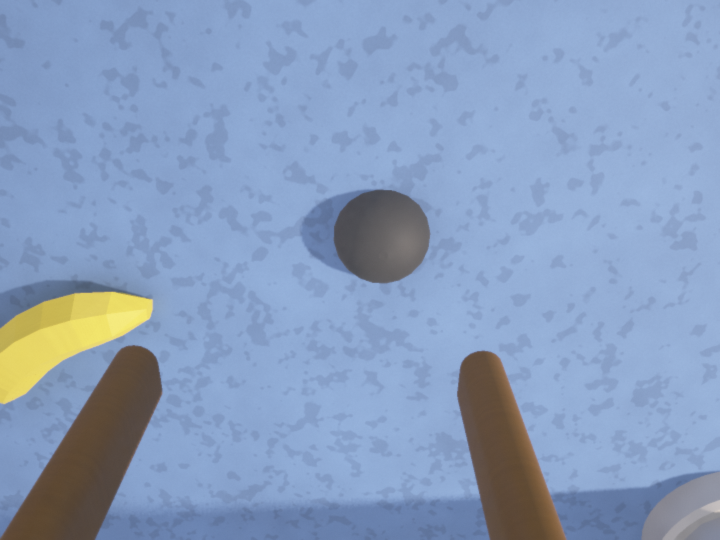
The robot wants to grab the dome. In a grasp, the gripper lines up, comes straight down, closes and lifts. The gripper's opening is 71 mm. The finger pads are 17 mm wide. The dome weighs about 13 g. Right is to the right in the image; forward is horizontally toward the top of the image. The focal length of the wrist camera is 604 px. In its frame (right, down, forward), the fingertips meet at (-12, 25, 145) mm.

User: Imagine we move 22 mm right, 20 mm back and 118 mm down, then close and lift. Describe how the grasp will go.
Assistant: It slips out of the fingers as they lift.

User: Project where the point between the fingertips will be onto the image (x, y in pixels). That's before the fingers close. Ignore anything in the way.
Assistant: (381, 249)

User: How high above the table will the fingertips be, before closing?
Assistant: 13 mm

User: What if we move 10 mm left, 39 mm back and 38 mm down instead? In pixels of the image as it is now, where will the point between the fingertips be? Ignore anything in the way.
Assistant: (291, 403)

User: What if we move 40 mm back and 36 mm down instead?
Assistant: (322, 409)

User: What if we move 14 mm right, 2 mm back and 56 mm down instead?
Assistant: (366, 277)

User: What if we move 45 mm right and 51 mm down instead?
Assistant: (463, 278)

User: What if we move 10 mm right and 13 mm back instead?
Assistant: (351, 420)

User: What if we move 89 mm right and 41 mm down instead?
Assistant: (614, 293)

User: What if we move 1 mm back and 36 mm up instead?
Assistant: (296, 498)
